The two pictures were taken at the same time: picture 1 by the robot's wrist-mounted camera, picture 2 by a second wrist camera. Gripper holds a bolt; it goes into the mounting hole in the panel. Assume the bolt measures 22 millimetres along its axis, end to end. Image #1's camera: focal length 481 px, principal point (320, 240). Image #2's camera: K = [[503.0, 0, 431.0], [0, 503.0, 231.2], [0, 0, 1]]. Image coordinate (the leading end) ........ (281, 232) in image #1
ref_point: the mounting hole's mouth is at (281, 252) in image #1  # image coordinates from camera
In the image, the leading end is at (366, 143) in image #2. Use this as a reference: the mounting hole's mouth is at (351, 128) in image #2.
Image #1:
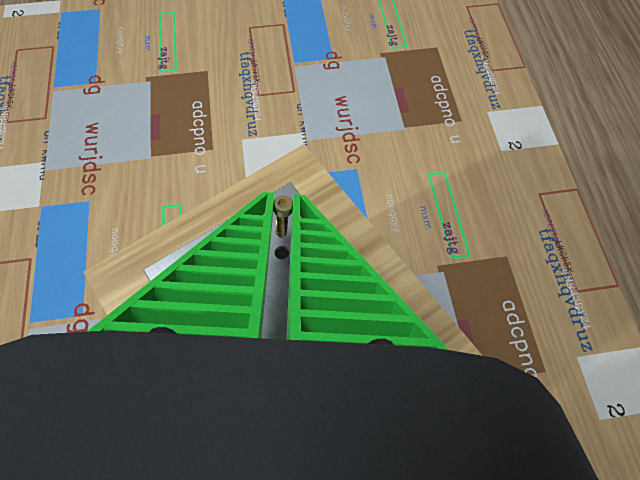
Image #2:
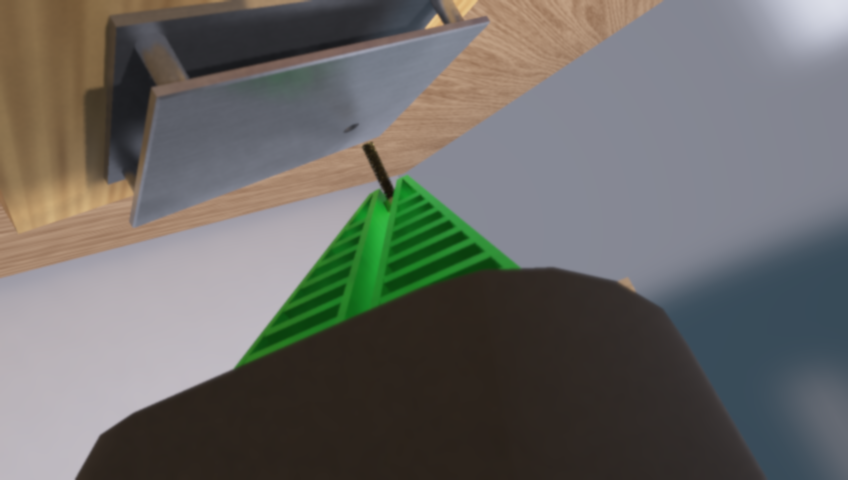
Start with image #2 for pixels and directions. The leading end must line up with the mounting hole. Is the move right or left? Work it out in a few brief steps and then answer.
Leading end at (366, 143), mounting hole at (351, 128)
Gap along the axis ≈ 5.1 mm
Pushed straight in, it lands at (358, 129)
Its miss has a component of 5.7 px right
Scale that way ≈ 3.4 px/mm
Offset = 5.7 / 3.4 = 1.7 mm
Answer: Left

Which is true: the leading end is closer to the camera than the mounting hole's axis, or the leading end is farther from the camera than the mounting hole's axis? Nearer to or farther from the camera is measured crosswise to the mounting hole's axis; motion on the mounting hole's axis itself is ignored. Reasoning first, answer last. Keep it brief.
Image #2: leading end at (366, 143), mounting hole at (351, 128)
Image #1: leading end at (281, 232), mounting hole at (281, 252)
Let g be the gap along the axis, d the offset away from image #2's camera, and s the offset to the right in image #2
s ≈ 1.7 mm
In image #2 it looks 6.2 mm out along the axis: 0.97 g + 0.25 d = 6.2
In image #1 it looks 6.8 mm out along the axis: 0.39 g + 0.81 d + 0.43 s = 6.8
Solving: g = 5.1 mm, d = 5.0 mm
Answer: Farther

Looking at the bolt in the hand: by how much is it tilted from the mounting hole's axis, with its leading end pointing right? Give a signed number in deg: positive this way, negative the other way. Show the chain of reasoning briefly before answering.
Leading end at (366, 143)
10 mm back along its center line: (381, 174)
If it were straight, that would be at (383, 172)
The difference has a component of 2.9 px left
At about 3.34 px/mm, that's 2.9 / 3.34 = 0.9 mm
Its rear end leans asin(0.9 / 10) = 5° that way, so its leading end points right
Answer: 5
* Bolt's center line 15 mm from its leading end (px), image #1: (282, 213)
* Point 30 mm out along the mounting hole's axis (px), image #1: (275, 213)
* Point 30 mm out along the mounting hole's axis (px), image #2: (403, 217)
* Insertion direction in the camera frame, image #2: [-0.50, -0.86, 0.00]
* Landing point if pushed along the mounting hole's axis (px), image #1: (282, 239)
